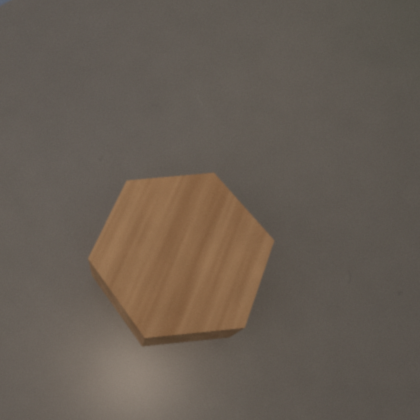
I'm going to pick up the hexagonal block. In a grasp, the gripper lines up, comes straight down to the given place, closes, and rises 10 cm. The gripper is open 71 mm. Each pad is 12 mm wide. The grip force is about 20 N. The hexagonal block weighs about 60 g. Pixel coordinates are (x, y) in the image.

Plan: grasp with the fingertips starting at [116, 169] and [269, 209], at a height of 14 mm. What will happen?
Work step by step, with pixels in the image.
Way in: clear.
The fingers overlap it by 13 mm from their tips.
They meet a corner or a slope.
That's too steep for friction to hold.
Answer: It slips out as the fingers close.
